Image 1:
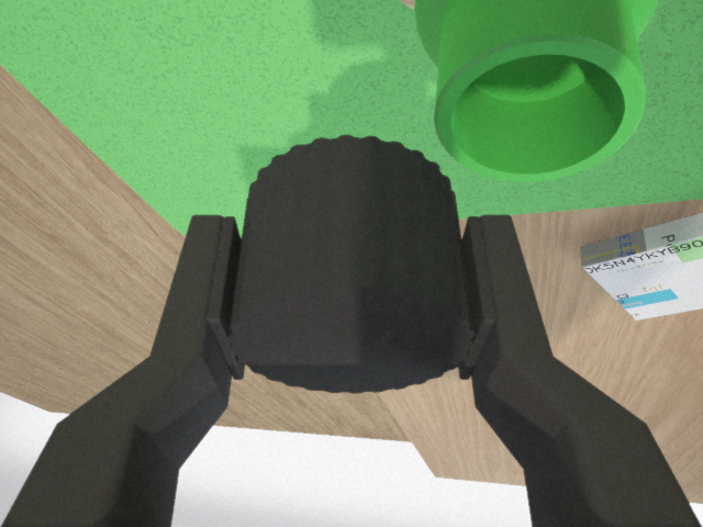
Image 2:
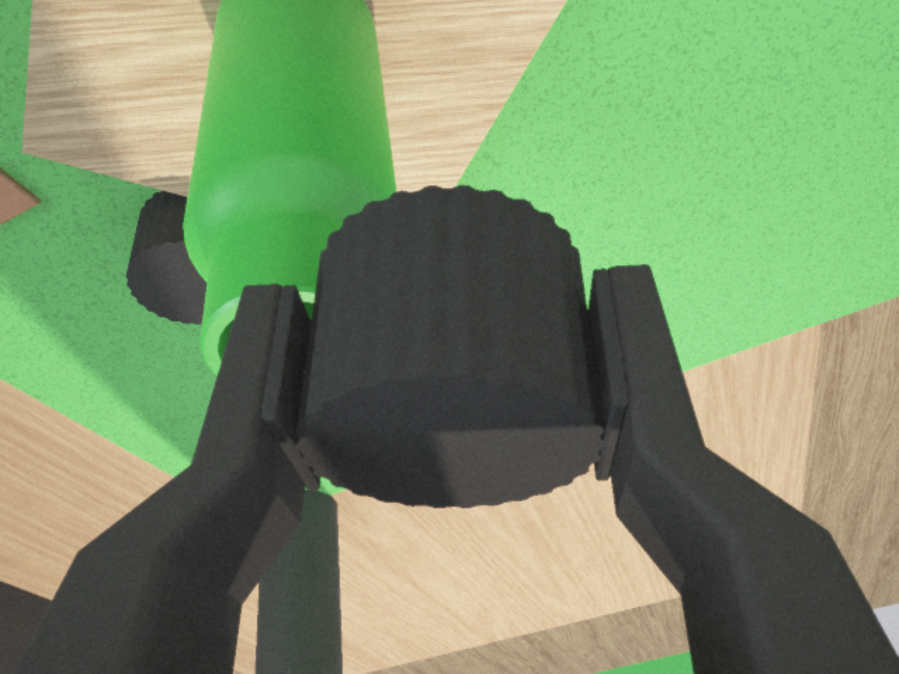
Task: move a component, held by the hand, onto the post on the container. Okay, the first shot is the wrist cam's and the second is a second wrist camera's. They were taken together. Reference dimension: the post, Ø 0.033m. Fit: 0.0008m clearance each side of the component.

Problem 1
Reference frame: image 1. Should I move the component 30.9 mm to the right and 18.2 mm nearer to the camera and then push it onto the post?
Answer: Not yet. Swing the component's back end 8 deg to the left and 4 deg further from the camera, pivoting on its leading end. Then make that move, and push it straight on.
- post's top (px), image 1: (534, 121)
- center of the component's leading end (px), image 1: (351, 212)
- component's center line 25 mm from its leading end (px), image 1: (351, 327)
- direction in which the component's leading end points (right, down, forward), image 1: [0.00, -0.83, 0.56]
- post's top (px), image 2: (295, 351)
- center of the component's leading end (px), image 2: (450, 280)
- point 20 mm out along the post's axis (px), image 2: (294, 445)
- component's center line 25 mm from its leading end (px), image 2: (450, 426)
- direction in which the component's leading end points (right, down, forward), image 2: [0.00, -0.83, 0.56]
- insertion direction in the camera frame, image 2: [-0.13, -0.76, 0.63]
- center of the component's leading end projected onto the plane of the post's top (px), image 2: (443, 245)
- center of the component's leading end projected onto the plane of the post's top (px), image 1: (356, 180)
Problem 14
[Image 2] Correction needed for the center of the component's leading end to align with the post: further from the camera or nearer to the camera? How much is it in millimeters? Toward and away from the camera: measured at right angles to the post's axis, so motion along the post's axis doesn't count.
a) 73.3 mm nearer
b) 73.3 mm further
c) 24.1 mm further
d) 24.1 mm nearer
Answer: c
